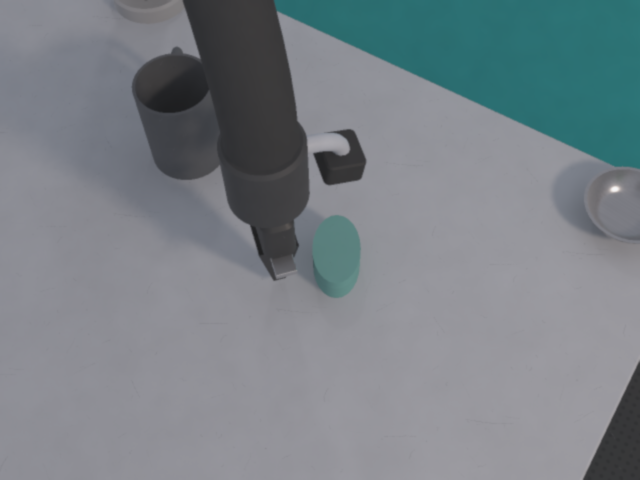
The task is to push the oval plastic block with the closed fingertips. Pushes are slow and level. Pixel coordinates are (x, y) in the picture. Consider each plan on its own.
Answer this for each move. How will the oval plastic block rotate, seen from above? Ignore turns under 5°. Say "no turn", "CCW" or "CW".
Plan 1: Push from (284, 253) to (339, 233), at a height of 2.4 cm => CW
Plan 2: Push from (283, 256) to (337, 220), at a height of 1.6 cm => CW
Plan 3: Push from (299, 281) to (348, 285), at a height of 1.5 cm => CCW
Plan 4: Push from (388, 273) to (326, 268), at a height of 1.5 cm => CW
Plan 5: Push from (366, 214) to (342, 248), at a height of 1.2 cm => no turn
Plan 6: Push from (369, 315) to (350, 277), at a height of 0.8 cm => no turn
